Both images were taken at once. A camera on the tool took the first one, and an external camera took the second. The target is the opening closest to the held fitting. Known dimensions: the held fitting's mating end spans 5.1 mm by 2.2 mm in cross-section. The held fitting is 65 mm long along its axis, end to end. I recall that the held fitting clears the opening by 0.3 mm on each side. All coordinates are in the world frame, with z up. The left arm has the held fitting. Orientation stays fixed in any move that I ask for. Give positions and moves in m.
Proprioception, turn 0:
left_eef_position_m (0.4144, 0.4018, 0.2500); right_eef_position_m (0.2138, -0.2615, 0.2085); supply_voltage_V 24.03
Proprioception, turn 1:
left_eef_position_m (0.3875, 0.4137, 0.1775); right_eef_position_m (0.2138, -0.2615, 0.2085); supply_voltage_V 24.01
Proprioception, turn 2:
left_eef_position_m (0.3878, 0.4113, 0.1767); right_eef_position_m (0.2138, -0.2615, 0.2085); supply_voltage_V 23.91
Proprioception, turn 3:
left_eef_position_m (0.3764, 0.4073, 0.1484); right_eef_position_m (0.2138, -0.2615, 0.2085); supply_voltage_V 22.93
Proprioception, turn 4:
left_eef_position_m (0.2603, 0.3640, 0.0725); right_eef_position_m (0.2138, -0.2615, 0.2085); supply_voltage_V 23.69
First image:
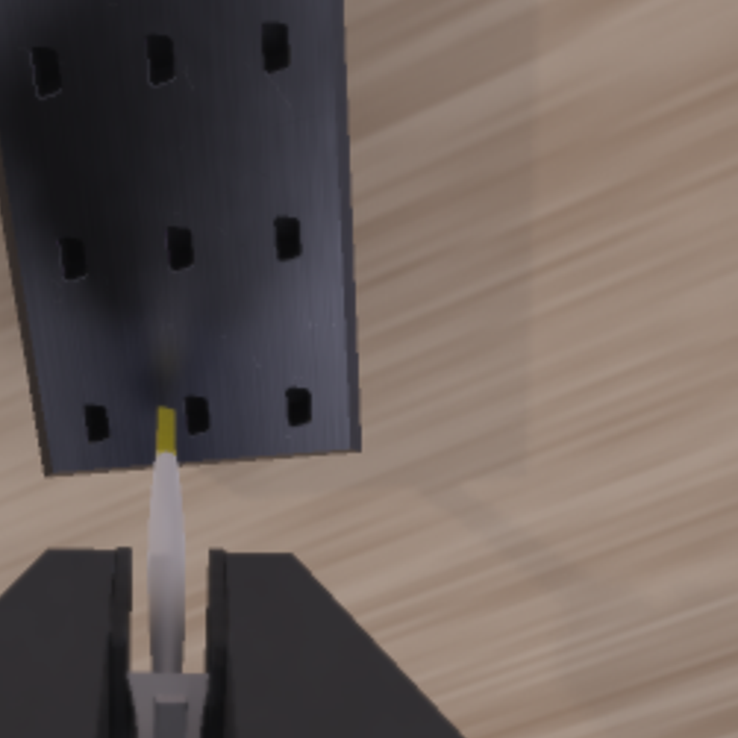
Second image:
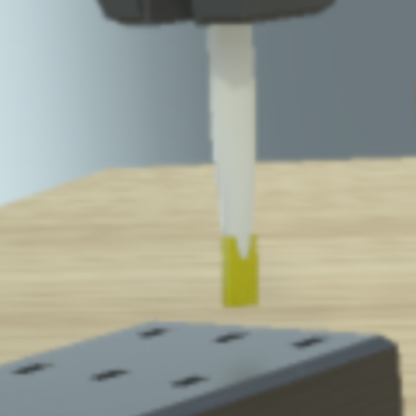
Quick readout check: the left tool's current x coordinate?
0.2603
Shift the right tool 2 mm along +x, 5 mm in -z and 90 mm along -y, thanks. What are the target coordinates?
(0.2158, -0.3515, 0.2035)
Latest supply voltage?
23.69 V
